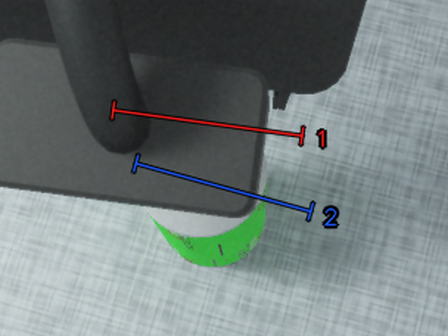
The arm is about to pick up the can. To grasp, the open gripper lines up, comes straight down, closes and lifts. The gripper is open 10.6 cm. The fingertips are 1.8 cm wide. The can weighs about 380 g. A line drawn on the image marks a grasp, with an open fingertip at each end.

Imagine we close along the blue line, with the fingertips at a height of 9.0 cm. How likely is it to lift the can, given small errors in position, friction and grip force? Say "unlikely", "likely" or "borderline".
likely
